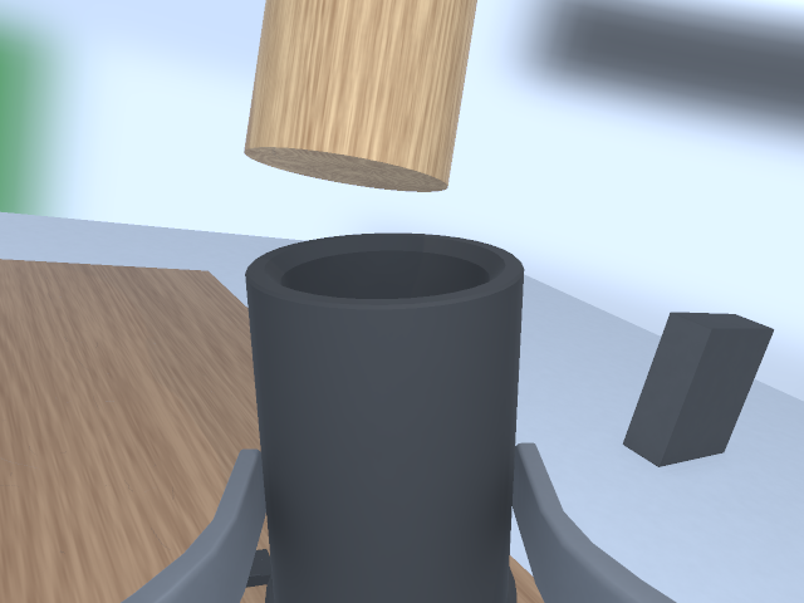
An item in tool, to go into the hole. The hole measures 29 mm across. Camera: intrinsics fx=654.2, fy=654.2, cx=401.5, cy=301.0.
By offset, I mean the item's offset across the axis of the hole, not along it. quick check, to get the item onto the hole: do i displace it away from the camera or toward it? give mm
toward the camera, 6 mm
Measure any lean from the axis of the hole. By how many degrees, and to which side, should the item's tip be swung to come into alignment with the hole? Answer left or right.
10 degrees, right
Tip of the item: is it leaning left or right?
Left.
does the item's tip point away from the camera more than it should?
no
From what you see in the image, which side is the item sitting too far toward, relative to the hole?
The left
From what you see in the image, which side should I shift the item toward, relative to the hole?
The right
